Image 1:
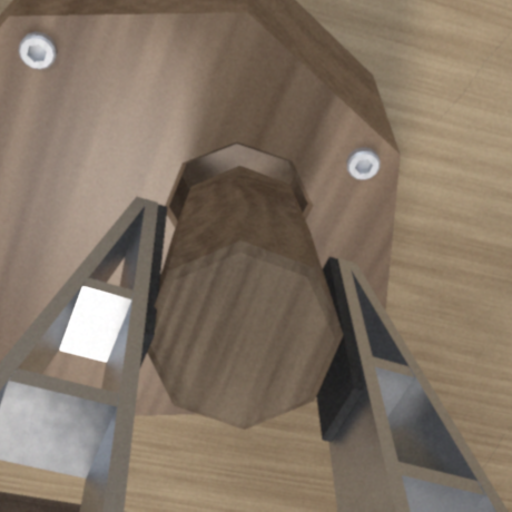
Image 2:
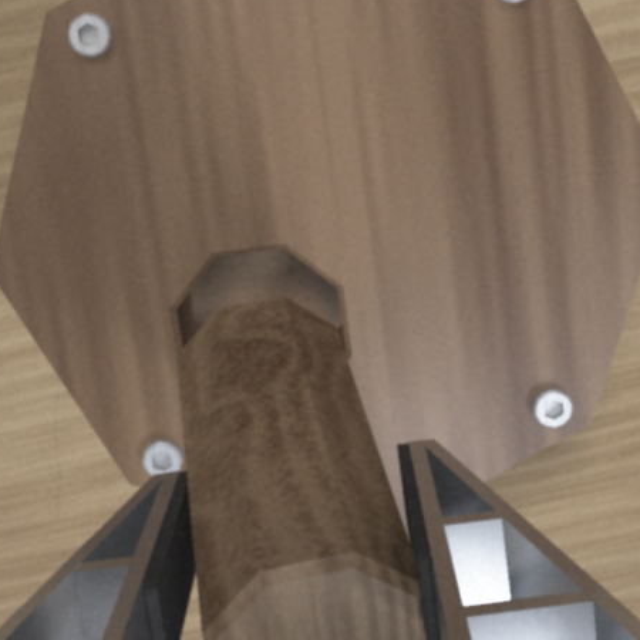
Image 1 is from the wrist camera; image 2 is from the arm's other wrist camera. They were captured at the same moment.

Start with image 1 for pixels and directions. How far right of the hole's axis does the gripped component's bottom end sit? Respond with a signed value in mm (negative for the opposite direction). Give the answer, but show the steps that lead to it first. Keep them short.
Leading end at (241, 231), hole at (238, 207)
Gap along the axis ≈ 11.5 mm
Pushed straight in, it lands at (241, 200)
Its miss has a component of 2.9 px right
Scale that way ≈ 4.65 px/mm
Offset = 2.9 / 4.65 = 0.6 mm
So: 0.6

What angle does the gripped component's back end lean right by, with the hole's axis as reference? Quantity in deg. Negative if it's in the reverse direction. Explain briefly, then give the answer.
Leading end at (241, 231)
50 mm back along its center line: (242, 324)
If it were straight, that would be at (243, 422)
The difference has a component of 0.5 px left
At about 6.83 px/mm, that's 0.5 / 6.83 = 0.1 mm
Its back end leans asin(0.1 / 50) = 0° that way
So: 0

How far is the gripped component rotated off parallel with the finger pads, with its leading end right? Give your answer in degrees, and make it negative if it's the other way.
8

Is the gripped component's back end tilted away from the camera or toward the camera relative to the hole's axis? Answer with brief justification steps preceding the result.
Leading end at (241, 231)
50 mm back along its center line: (242, 324)
If it were straight, that would be at (243, 422)
The difference has a component of 83.4 px toward the camera
At about 4.95 px/mm, that's 83.4 / 4.95 = 16.8 mm
Its back end leans asin(16.8 / 50) = 20° that way, so its leading end points away from the camera
So: toward

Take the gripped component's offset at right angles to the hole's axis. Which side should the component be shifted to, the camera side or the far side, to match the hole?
The far side, 1.8 mm.

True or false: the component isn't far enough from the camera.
True
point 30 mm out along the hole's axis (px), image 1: (238, 296)
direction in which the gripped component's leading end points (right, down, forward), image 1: [-0.03, -0.22, 0.98]
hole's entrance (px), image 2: (261, 332)
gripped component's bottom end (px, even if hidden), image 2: (260, 364)
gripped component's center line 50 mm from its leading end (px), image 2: (312, 607)
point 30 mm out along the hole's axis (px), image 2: (251, 392)
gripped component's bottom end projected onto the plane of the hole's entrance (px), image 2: (263, 343)

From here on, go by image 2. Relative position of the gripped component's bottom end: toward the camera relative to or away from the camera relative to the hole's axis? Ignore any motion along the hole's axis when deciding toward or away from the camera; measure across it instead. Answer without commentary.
away

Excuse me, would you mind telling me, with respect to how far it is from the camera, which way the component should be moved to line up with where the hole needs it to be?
Nearer the camera

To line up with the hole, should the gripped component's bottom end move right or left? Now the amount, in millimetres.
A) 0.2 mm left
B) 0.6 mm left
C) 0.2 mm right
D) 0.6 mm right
B

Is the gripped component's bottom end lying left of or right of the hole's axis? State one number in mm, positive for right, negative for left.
0.6
